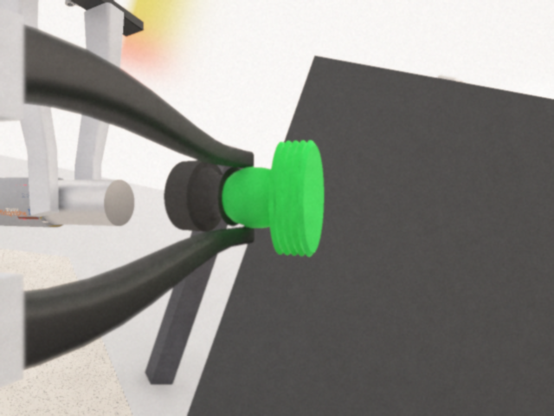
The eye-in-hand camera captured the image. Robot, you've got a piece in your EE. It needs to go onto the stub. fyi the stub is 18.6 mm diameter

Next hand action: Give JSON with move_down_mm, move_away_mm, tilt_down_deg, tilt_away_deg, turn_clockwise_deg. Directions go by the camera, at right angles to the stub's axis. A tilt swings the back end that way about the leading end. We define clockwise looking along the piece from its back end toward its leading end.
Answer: {"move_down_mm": 3.0, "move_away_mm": -0.2, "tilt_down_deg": -1, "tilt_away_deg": 4, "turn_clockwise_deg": 0}
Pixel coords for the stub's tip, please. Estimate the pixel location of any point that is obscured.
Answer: (119, 202)
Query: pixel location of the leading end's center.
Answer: (185, 195)
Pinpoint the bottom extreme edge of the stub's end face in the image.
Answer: (119, 226)
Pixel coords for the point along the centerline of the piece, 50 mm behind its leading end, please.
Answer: (308, 198)
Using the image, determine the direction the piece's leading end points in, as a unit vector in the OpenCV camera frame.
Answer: [-0.90, -0.02, 0.44]
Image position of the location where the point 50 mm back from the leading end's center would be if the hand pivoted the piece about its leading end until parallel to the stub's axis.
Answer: (311, 195)
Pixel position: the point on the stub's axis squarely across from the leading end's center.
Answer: (184, 203)
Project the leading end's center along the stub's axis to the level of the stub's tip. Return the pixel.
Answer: (120, 195)
